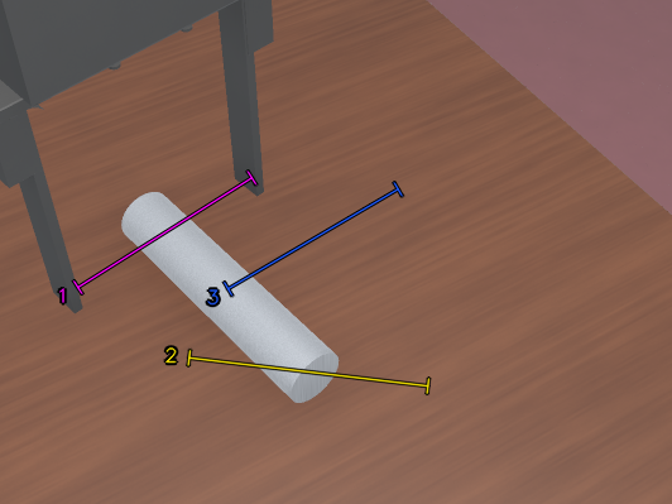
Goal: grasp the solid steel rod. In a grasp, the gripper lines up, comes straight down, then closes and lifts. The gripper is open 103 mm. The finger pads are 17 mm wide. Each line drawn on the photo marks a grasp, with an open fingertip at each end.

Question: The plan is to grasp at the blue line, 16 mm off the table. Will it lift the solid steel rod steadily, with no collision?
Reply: No
